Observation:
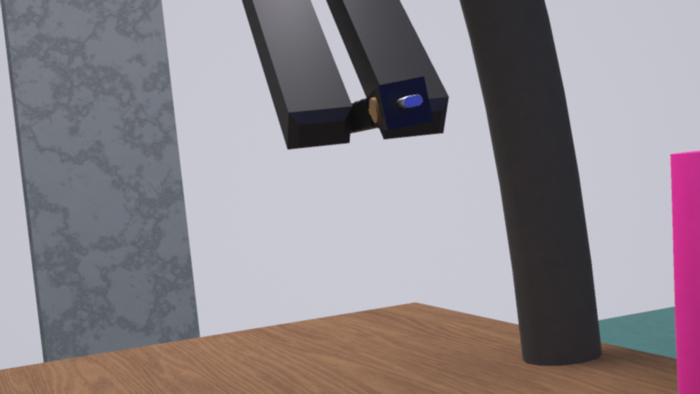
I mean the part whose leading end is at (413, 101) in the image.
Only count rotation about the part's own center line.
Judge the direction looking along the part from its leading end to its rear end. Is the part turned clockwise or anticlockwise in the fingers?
Anticlockwise
